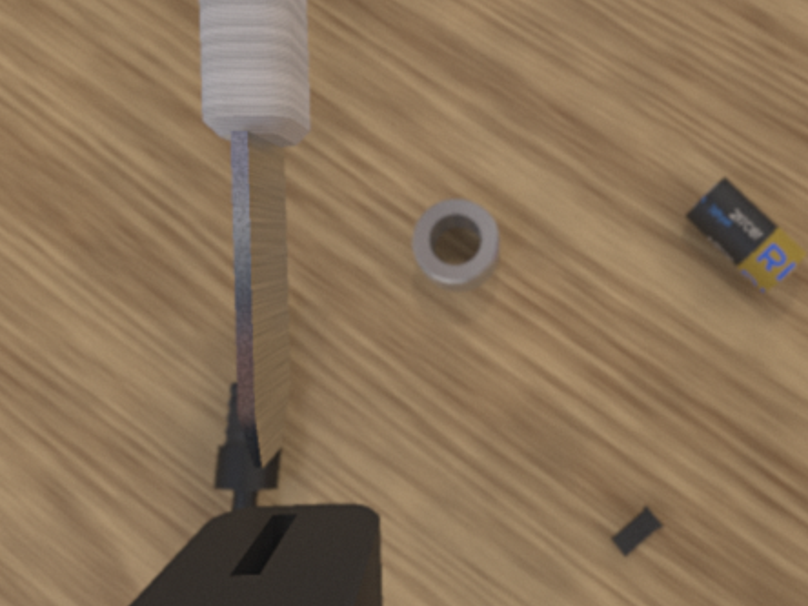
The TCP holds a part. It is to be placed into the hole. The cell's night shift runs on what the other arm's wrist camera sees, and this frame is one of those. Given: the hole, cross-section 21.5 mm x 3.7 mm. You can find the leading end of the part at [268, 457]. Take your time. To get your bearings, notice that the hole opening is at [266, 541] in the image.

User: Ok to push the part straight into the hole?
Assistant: Yes. It's lined up and straight, so slide it straight in.
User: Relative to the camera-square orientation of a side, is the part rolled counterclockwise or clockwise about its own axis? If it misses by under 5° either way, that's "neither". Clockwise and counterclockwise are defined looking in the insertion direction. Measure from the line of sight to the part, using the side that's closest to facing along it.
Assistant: clockwise
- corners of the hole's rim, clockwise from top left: [272, 514], [297, 513], [260, 574], [228, 576]
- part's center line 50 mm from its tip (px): [258, 87]
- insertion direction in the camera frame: [0.03, 1.00, -0.02]
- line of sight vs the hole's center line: 71°
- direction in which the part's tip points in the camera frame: [0.03, 1.00, -0.02]
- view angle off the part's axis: 76°
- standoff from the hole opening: 11.4 mm
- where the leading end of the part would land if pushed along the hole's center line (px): [270, 541]
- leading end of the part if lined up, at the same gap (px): [264, 457]
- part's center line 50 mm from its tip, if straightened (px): [258, 87]
